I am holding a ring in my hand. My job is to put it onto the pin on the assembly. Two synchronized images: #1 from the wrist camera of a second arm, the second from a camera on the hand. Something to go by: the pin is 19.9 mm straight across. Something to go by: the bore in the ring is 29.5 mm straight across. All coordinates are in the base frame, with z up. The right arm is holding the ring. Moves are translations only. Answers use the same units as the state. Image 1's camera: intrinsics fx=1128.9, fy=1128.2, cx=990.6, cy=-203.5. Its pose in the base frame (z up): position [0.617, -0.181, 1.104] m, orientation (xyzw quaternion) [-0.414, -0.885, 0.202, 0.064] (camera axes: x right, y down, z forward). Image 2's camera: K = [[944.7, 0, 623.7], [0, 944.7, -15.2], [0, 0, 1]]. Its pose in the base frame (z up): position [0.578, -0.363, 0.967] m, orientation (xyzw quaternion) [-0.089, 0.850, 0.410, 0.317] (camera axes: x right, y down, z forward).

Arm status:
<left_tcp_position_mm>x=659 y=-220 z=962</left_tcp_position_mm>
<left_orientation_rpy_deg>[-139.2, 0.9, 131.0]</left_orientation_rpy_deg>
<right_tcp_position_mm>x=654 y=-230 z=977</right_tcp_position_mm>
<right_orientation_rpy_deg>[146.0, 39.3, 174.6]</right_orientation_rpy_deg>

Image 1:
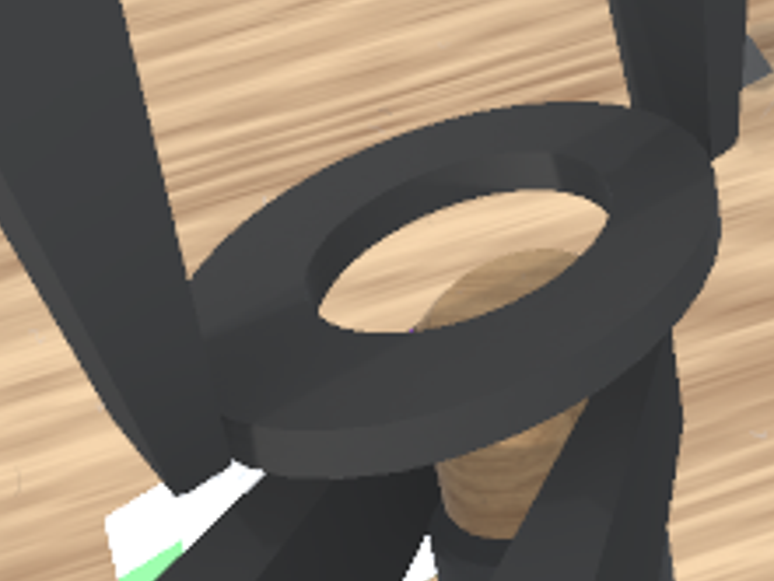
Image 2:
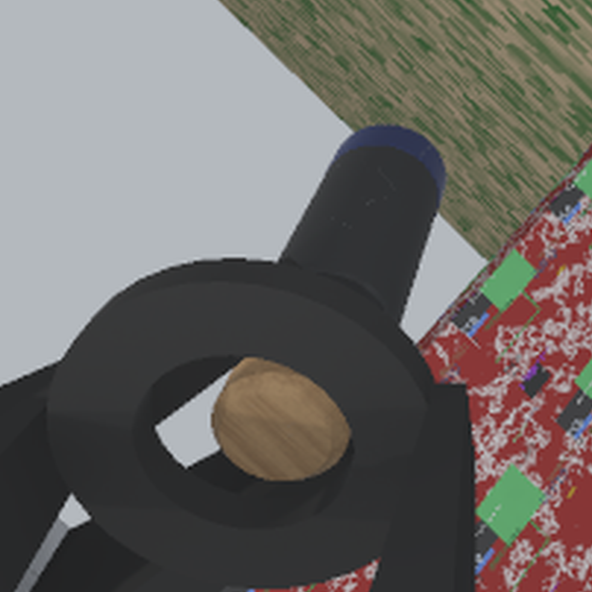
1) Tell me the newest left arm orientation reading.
[-139.2, 0.9, 131.0]

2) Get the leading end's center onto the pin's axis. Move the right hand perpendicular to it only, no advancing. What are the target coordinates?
x=652 y=-225 z=979

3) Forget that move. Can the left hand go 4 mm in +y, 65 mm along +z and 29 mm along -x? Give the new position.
x=630 y=-216 z=1027
